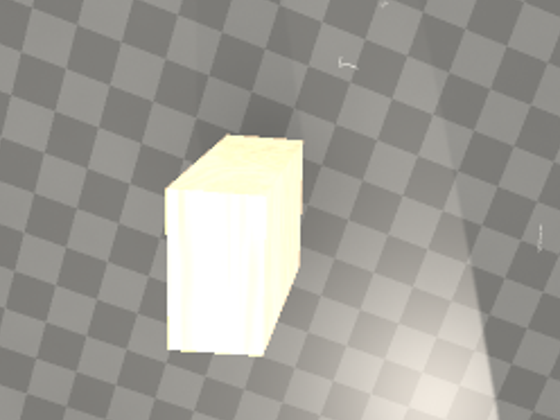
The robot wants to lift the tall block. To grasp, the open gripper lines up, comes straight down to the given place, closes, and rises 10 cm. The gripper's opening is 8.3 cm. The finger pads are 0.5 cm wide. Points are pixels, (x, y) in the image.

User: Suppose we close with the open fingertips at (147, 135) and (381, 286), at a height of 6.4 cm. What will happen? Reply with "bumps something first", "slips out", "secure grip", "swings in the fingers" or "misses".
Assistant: secure grip
